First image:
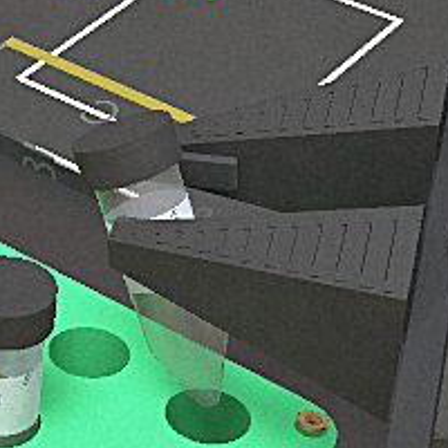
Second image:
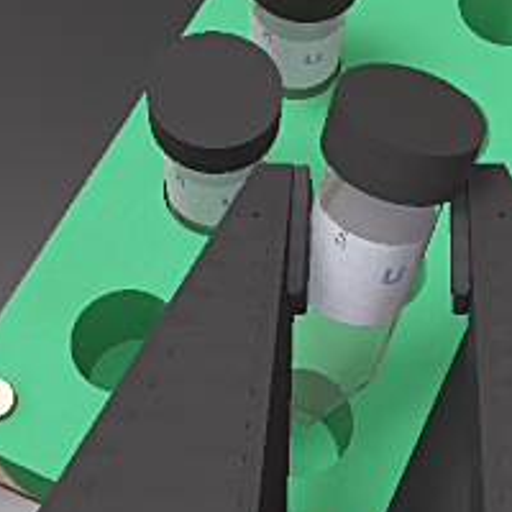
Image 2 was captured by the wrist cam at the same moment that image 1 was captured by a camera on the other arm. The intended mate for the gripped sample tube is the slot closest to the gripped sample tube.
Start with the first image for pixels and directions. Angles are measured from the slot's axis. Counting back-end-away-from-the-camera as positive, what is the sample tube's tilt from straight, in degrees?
11.5 degrees

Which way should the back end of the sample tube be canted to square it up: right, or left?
It should be canted right.
